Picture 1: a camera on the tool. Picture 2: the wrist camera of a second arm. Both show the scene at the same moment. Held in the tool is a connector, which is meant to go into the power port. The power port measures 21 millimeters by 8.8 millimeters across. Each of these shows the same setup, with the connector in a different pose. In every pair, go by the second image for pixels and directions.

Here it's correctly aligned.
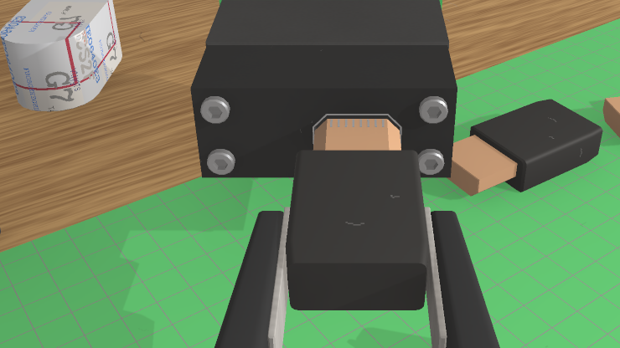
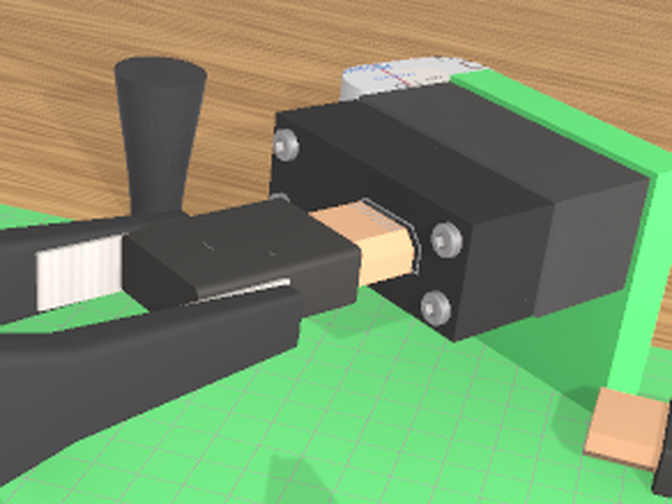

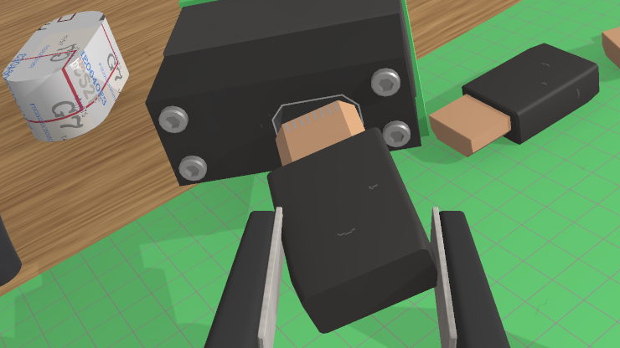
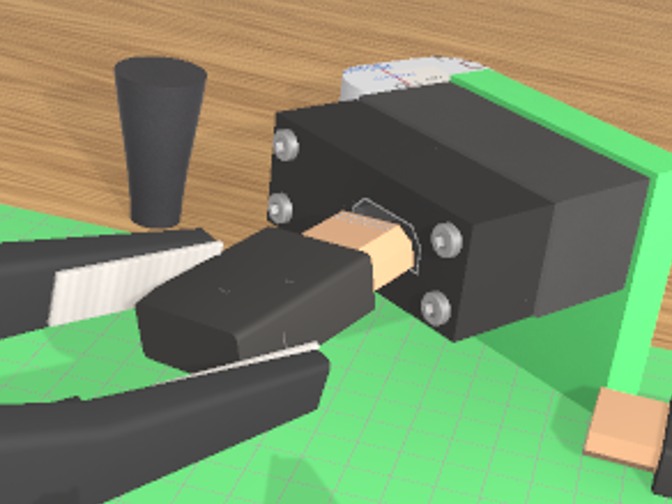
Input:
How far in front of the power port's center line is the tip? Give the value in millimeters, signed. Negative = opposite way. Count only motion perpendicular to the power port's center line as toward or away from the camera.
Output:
-0.1
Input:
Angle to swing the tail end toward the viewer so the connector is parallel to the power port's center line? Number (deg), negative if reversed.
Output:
-7.4

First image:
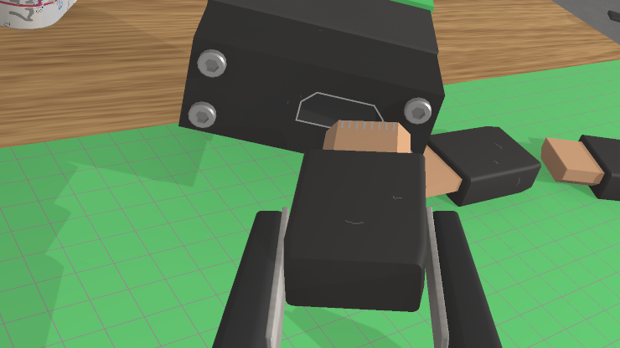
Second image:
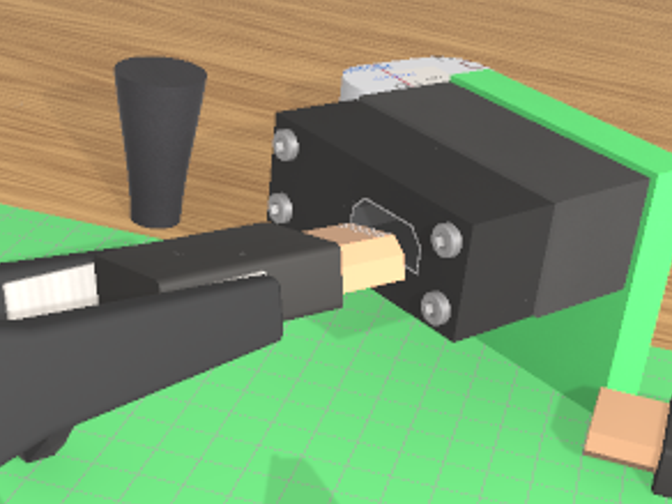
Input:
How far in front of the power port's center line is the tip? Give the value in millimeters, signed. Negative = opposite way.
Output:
6.2
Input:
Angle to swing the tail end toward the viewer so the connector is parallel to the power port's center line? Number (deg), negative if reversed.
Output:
3.3

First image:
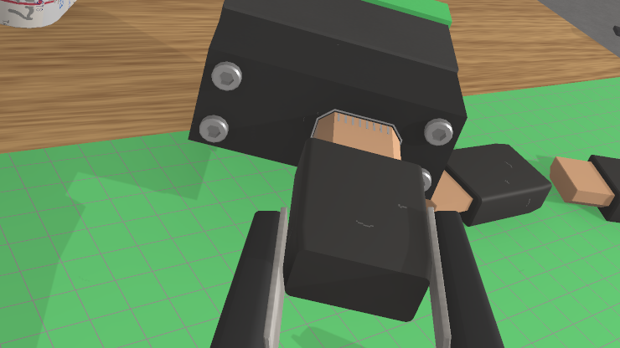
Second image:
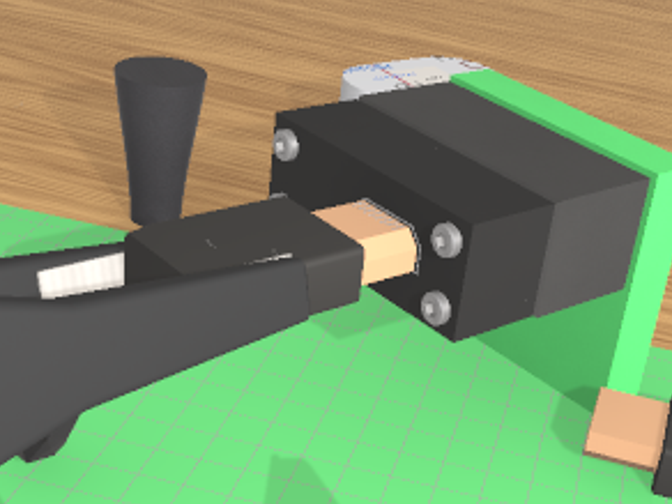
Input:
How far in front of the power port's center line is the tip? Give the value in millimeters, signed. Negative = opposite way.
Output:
-0.1
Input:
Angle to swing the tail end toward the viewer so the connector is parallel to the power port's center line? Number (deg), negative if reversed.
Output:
0.3
